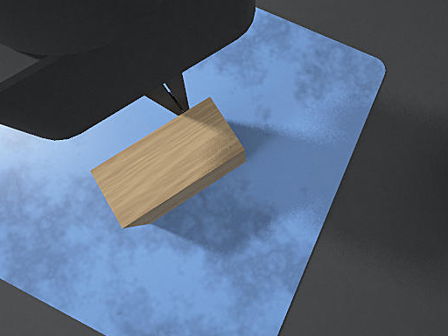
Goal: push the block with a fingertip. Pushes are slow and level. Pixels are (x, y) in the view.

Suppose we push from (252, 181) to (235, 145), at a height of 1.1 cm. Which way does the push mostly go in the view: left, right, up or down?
up

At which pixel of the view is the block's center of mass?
(177, 165)

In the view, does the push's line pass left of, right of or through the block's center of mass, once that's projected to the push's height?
Right of it

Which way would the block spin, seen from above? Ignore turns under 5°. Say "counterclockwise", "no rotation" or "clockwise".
counterclockwise
